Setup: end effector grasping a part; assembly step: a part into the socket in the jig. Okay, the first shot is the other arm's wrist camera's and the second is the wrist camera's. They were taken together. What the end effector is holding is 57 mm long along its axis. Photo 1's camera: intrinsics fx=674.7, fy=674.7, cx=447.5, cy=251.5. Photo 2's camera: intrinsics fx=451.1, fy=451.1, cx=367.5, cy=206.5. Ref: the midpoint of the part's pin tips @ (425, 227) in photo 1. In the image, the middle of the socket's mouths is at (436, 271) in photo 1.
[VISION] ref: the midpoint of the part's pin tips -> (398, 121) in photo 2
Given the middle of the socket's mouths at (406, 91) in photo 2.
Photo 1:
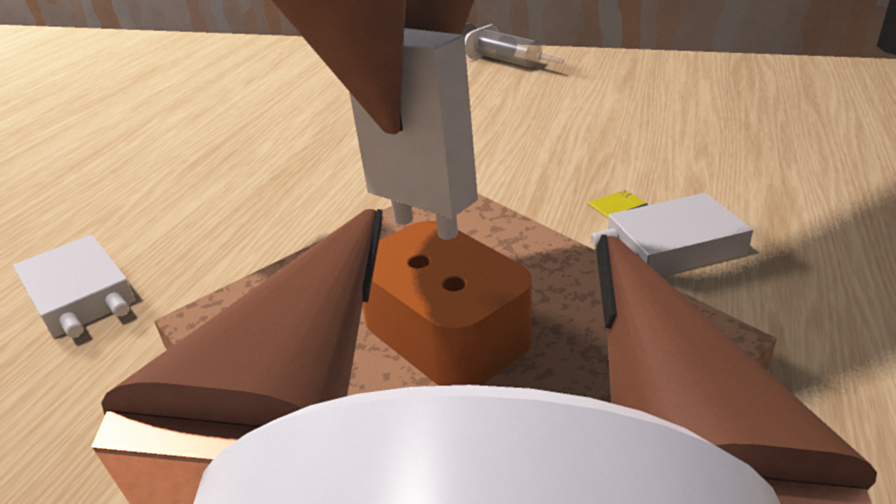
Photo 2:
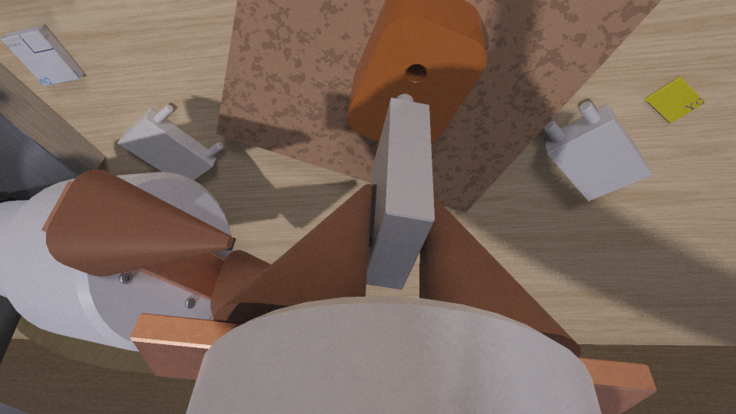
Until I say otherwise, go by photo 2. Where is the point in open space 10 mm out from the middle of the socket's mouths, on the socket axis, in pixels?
(405, 108)

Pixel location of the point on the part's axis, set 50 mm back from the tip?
(395, 234)

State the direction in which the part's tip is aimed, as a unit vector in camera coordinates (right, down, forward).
[0.06, -0.74, 0.67]

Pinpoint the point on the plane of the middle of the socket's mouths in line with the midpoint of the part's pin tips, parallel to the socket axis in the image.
(400, 89)

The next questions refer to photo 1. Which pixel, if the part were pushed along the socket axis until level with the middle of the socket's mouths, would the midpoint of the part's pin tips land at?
(430, 275)

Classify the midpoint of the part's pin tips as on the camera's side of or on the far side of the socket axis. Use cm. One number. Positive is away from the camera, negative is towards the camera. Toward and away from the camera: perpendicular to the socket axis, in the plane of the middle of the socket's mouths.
-0.16

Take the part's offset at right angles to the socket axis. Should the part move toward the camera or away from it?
away

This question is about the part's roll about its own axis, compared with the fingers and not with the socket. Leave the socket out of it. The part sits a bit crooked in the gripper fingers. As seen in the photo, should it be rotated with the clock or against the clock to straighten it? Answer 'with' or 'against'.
against

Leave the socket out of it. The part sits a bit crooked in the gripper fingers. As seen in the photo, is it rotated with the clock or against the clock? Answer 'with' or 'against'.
with

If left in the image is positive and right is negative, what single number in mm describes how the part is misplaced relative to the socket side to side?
+1.9 mm

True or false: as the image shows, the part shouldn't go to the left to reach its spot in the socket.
True

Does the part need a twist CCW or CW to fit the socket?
It needs an 11° twist CW.

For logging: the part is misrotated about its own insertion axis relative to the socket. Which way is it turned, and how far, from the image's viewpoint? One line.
counterclockwise 11 degrees

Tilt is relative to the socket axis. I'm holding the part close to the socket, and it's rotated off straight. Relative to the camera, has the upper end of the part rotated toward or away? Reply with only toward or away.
away

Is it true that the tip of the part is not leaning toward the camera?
No

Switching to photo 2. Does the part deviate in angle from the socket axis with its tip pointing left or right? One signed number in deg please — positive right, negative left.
-1
